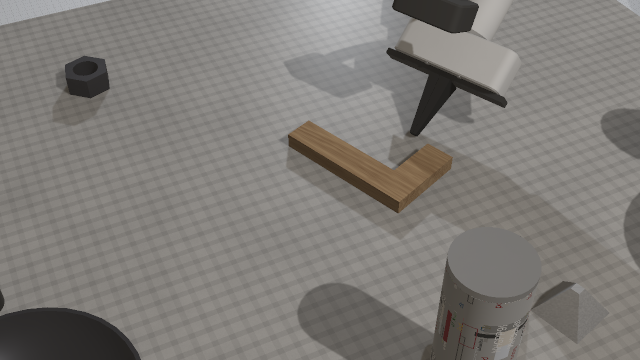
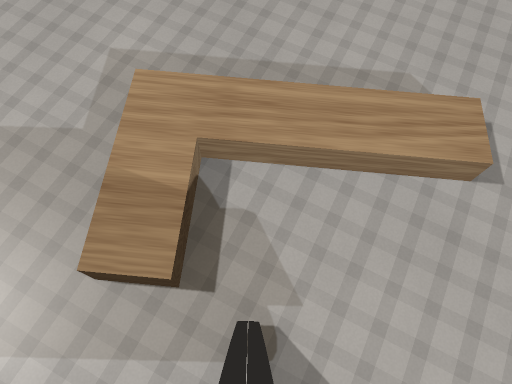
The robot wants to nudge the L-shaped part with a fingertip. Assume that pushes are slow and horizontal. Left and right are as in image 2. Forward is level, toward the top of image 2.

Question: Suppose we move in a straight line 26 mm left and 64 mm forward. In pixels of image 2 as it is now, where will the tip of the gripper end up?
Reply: (177, 141)

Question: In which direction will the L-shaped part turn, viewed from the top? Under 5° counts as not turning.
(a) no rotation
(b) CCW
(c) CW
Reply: c
